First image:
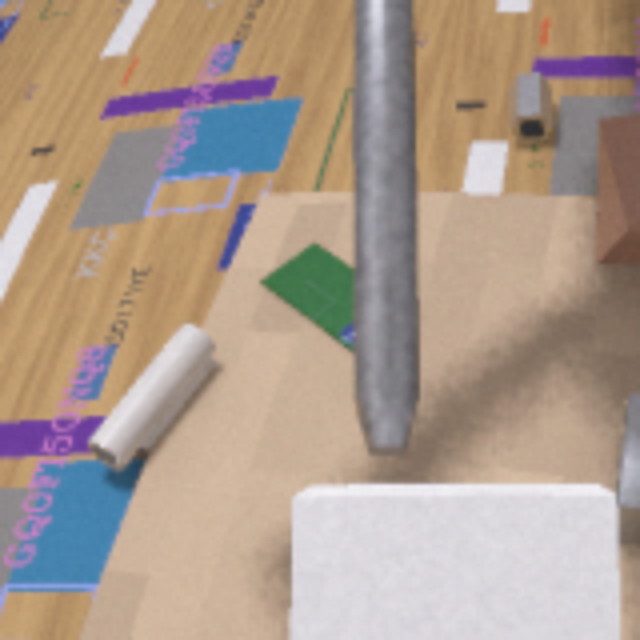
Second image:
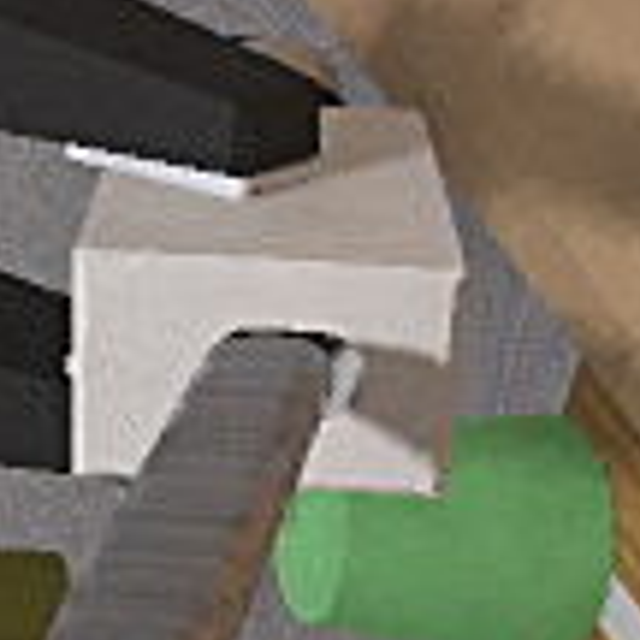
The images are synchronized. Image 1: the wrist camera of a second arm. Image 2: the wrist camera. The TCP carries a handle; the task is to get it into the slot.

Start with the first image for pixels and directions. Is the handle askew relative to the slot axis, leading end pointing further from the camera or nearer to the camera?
Further
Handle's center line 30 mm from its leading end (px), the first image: (383, 112)
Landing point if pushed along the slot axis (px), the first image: (387, 538)
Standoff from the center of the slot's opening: 7.3 mm
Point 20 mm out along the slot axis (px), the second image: (283, 479)
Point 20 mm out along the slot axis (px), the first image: (446, 311)
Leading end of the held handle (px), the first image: (387, 451)
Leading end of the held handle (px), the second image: (277, 354)
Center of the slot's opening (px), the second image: (285, 375)
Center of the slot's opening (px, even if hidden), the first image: (447, 539)
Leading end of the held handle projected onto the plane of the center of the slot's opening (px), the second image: (278, 321)
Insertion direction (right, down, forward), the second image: [0.12, -0.53, 0.84]
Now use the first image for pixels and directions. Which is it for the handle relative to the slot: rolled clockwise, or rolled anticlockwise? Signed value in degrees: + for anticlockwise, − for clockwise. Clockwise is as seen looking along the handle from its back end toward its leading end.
4
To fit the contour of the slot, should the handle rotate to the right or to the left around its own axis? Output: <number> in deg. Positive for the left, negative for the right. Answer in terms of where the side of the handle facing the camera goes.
4
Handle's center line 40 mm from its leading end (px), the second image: (162, 592)
